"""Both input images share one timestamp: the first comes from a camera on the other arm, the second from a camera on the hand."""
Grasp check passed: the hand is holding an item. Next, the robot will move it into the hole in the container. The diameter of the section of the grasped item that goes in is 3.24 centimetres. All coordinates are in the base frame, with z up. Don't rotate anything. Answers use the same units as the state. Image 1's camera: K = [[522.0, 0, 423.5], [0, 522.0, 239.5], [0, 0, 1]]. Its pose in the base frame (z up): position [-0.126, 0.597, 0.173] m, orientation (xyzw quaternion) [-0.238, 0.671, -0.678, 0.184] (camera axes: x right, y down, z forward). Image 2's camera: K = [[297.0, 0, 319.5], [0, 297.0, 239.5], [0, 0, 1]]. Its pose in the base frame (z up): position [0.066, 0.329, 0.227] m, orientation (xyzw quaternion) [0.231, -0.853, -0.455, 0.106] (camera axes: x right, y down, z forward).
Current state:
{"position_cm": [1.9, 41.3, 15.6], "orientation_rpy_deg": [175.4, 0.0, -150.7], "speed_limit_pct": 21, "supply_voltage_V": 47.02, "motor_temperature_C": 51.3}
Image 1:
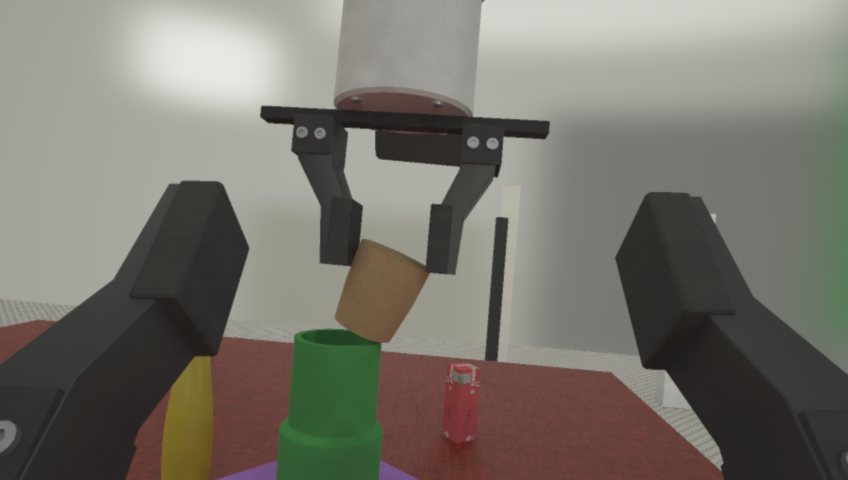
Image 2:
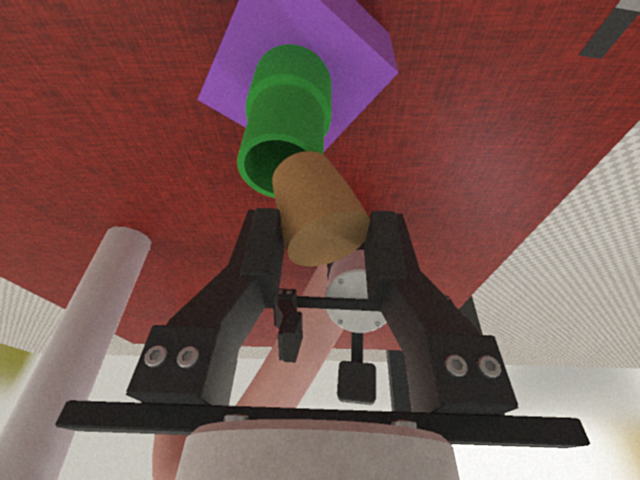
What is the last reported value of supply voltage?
47.02 V

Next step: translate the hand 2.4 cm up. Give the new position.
[1.9, 41.3, 18.0]
